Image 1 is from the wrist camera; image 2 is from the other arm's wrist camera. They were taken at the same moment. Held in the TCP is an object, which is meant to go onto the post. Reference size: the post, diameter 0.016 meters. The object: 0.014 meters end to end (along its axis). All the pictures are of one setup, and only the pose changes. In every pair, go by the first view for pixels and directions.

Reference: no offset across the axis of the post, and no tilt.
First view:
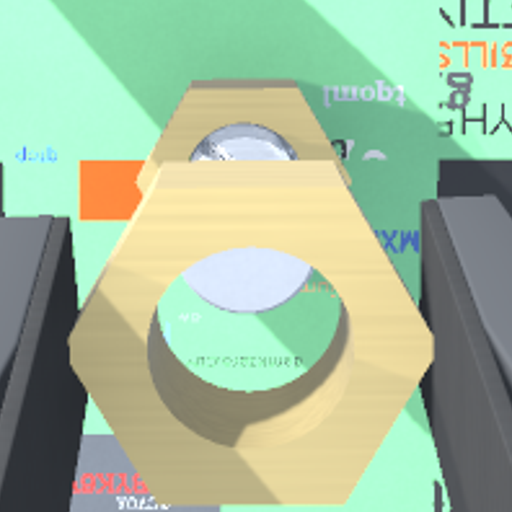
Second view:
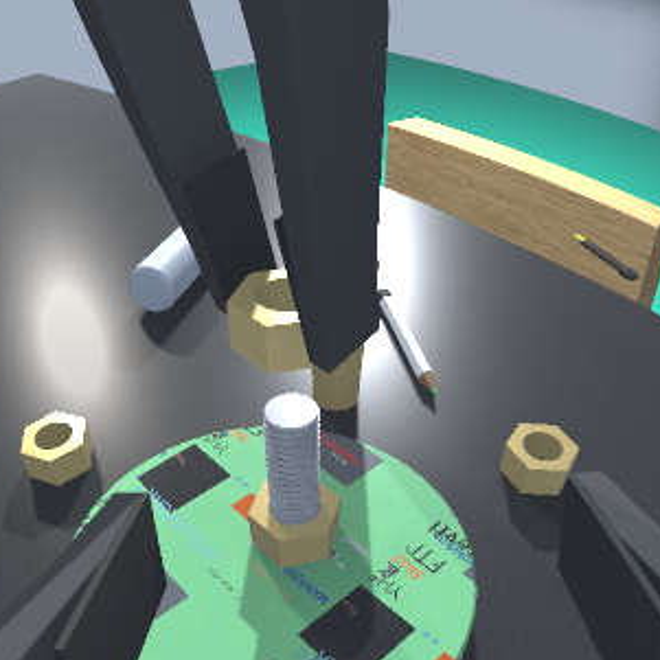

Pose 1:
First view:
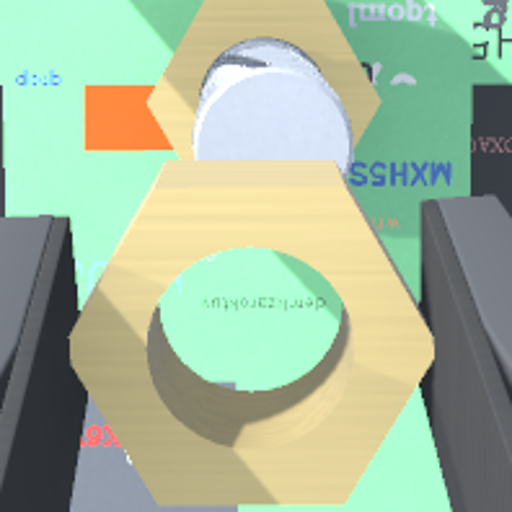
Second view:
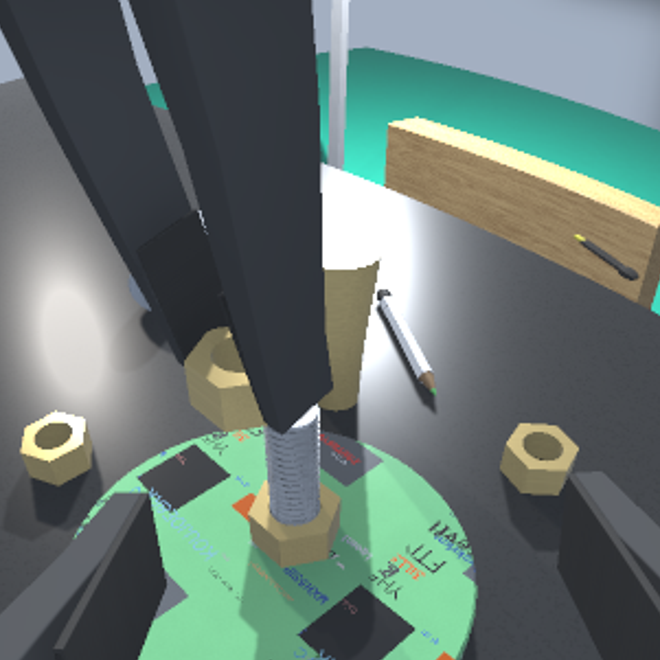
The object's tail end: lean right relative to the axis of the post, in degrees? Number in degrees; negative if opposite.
-1
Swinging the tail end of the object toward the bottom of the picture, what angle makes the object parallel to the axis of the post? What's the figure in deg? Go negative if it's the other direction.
0
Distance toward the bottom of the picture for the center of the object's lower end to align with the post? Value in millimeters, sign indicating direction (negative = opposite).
-12
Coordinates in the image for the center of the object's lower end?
(250, 302)
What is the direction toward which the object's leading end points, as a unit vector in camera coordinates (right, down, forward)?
[0.01, -0.12, 0.99]
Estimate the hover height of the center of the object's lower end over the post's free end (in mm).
10
